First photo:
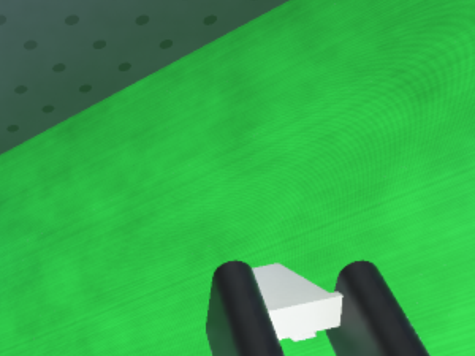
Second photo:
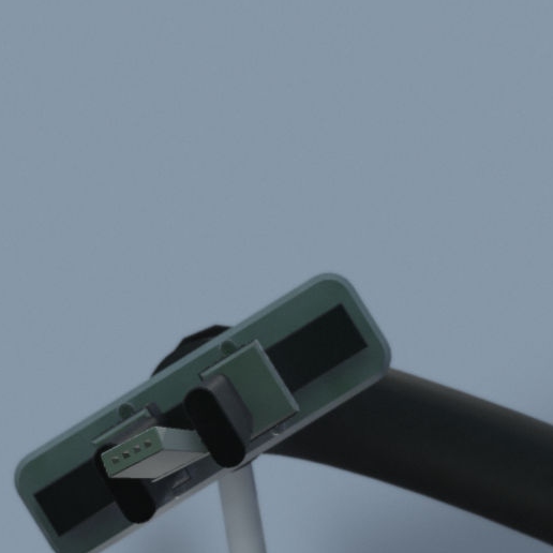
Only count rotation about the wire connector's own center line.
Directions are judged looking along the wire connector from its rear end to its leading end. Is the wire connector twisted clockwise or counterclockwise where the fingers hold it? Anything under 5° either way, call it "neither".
counterclockwise

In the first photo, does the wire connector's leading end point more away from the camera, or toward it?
away

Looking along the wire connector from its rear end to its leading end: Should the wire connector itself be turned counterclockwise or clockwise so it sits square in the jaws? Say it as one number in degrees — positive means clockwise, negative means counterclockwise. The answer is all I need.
+8

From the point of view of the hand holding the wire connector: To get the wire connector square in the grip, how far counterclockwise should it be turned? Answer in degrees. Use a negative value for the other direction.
-8
